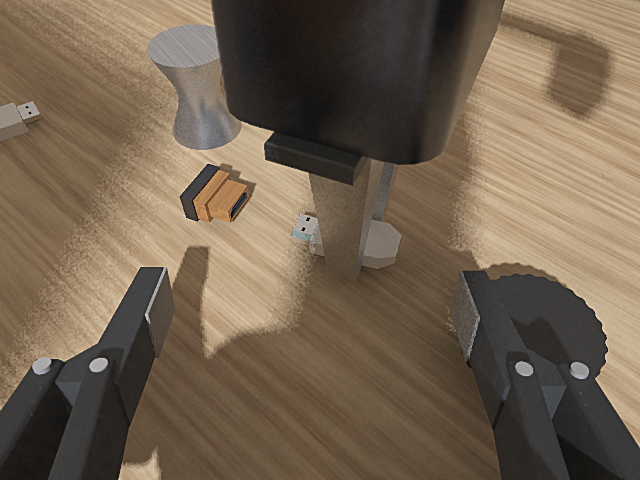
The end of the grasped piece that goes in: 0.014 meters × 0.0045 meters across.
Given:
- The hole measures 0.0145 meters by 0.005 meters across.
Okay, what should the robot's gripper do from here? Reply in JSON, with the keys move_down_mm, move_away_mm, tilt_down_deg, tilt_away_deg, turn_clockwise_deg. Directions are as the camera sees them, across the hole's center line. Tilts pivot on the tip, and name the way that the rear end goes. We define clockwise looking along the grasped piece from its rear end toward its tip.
{"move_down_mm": -1.1, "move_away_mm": 0.8, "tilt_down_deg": 5, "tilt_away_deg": -3, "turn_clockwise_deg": -2}
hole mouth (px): [238, 204]
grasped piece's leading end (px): [296, 225]
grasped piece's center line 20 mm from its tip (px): [341, 236]
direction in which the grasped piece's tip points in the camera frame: [-0.95, -0.22, 0.20]
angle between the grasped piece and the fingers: 89.4 degrees
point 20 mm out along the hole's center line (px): [279, 217]
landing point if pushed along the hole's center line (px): [237, 206]
